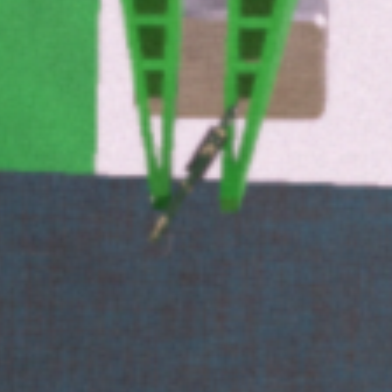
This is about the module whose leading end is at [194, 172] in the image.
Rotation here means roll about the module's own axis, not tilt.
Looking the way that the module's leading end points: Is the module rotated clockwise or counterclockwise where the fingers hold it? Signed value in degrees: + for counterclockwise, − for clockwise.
30

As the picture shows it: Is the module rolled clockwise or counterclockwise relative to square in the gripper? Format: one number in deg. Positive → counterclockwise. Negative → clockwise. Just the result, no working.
-30

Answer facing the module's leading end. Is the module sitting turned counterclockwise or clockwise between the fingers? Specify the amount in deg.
30° clockwise
